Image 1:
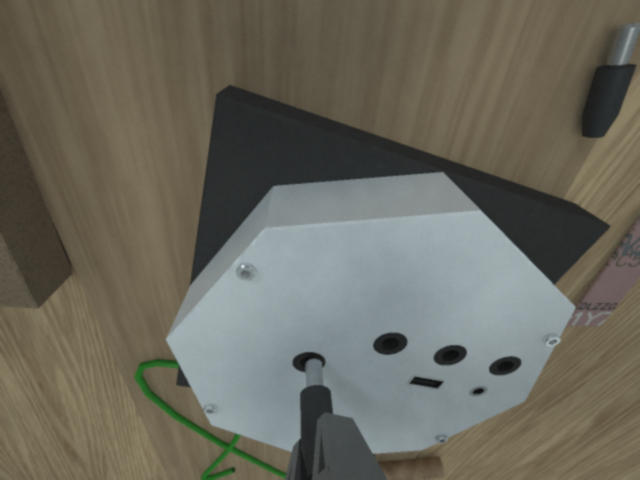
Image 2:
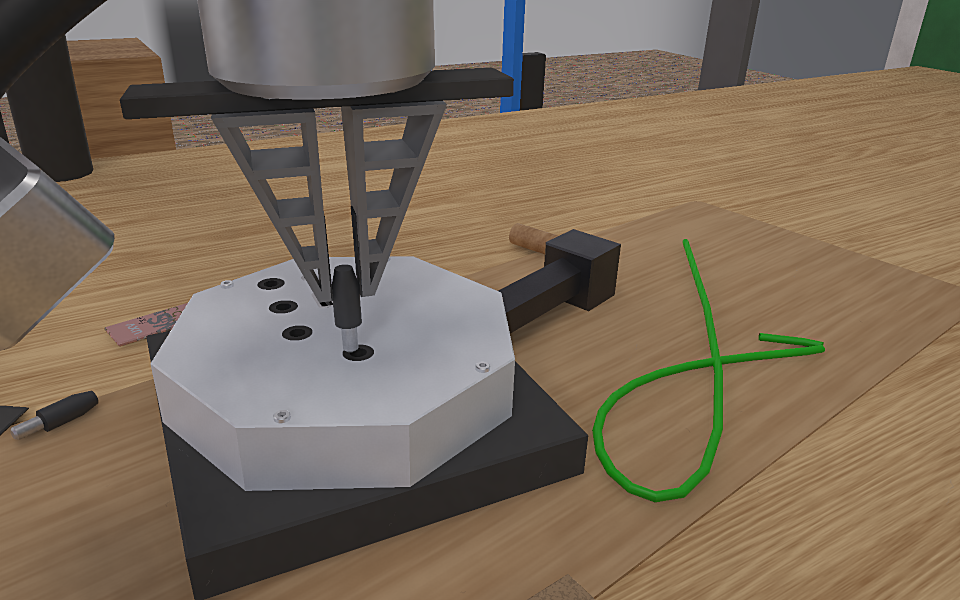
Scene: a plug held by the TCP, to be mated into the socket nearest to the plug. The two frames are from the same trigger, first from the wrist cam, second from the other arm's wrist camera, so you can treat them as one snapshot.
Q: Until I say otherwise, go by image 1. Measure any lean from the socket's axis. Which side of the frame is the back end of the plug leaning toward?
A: Right
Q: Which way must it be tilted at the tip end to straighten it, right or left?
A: right
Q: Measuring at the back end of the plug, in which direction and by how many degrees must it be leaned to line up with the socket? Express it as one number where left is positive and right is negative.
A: +2°
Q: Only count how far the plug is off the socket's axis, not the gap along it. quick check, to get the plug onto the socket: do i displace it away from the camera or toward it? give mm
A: away from the camera, 2.0 mm
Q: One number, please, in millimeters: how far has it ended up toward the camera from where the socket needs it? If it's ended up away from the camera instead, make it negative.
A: +2.0 mm
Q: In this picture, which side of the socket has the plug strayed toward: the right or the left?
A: It has strayed toward the right.
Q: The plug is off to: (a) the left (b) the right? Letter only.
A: b
